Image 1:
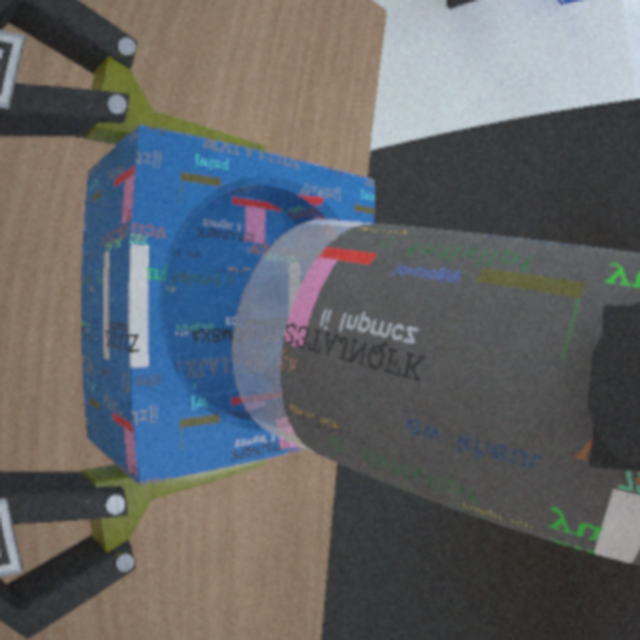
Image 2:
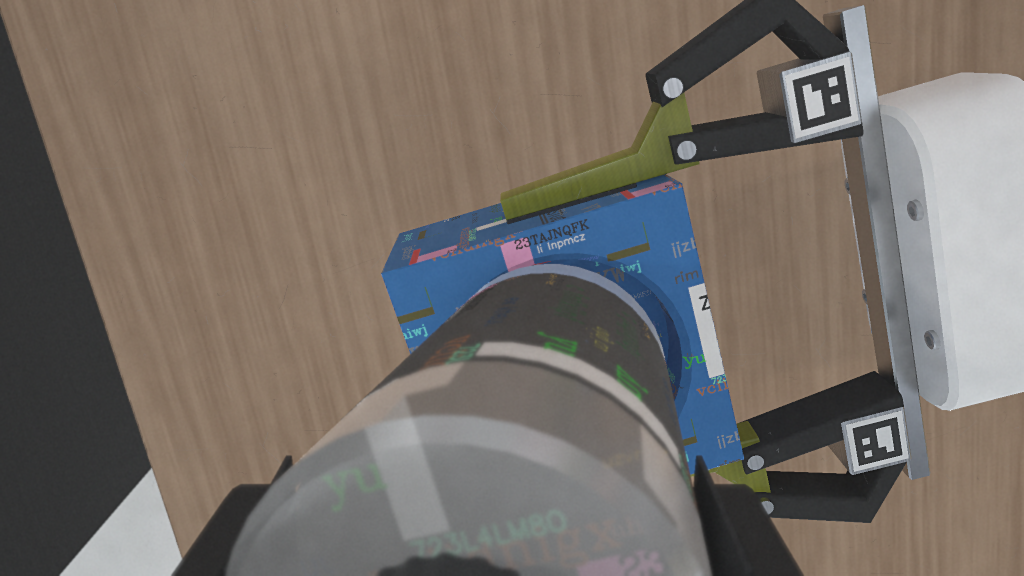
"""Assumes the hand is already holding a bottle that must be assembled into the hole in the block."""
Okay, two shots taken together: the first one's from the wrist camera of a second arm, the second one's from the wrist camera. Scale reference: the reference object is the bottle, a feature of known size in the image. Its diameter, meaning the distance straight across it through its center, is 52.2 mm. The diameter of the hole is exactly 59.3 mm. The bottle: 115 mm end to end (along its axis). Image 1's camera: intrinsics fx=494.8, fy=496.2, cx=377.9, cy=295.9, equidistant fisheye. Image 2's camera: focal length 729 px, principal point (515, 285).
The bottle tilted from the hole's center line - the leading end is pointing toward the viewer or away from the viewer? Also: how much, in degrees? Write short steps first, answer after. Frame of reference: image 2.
Leading end at (552, 372)
50 mm back along its center line: (526, 457)
If it were straight, that would be at (583, 489)
The difference has a component of 41.6 px toward the viewer
At about 5.2 px/mm, that's 41.6 / 5.2 = 8.0 mm
Its rear end leans asin(8.0 / 50) = 9° that way, so its leading end points away from the viewer
=> away, 9°
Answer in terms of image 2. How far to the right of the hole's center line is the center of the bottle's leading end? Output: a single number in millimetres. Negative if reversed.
-3.2
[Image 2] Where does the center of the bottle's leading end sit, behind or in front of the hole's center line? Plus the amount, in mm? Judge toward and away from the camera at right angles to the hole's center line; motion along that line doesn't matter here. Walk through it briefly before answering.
Image 2: leading end at (552, 372), hole at (567, 375)
Image 1: leading end at (312, 329), hole at (277, 303)
Let g be the gap along the axis, d the offset away from image 2's camera, and s the offset to the right in image 2
s ≈ -3.2 mm
In image 2 it looks -1.8 mm out along the axis: 0.42 g + 0.91 d + 0.02 s = -1.8
In image 1 it looks 8.1 mm out along the axis: 0.59 g + 0.02 d - 0.81 s = 8.1
Solving: g = 9.5 mm, d = -6.3 mm
=> in front, 6.3 mm
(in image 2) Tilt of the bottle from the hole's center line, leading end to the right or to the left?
right
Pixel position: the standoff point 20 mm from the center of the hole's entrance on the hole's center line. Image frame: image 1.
(332, 303)
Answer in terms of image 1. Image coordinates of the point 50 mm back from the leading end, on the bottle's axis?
(515, 379)
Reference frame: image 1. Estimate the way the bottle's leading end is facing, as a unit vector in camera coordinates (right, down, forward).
[-0.83, -0.15, 0.54]
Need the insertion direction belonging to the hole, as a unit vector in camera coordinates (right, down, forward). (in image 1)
[-0.74, 0.01, 0.67]
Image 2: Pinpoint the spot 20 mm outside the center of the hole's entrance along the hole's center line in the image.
(578, 411)
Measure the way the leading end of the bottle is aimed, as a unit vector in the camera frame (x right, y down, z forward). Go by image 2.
[0.14, -0.17, 0.97]
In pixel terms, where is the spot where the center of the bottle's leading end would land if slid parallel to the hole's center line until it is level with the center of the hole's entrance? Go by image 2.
(548, 356)
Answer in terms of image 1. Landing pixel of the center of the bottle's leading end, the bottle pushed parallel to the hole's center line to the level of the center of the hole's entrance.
(287, 328)
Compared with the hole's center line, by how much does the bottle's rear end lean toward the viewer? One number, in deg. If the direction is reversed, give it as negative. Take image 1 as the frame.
-9
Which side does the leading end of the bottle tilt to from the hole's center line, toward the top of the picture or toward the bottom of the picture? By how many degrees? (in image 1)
up, 9°
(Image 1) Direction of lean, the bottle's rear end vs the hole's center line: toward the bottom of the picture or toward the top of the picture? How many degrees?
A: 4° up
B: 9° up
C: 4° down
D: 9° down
D
